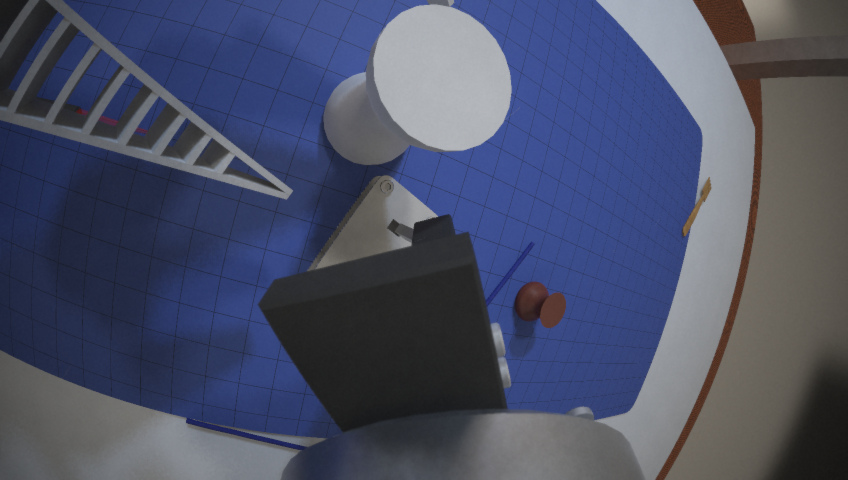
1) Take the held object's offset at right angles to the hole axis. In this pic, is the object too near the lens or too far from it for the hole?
Too near

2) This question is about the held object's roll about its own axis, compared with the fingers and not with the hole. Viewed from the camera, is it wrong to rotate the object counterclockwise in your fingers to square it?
Yes

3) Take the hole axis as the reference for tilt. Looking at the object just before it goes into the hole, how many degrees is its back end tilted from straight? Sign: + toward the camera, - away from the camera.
-7°
